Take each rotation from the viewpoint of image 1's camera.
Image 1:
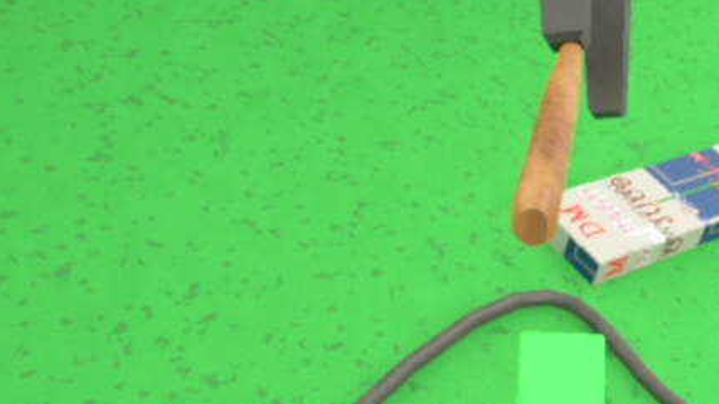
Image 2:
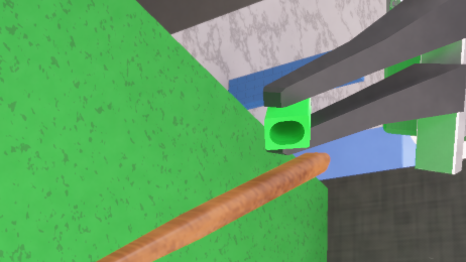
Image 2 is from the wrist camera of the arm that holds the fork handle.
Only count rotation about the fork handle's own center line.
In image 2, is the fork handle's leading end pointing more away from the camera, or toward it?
Away
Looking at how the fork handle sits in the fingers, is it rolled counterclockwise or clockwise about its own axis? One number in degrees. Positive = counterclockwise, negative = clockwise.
-27
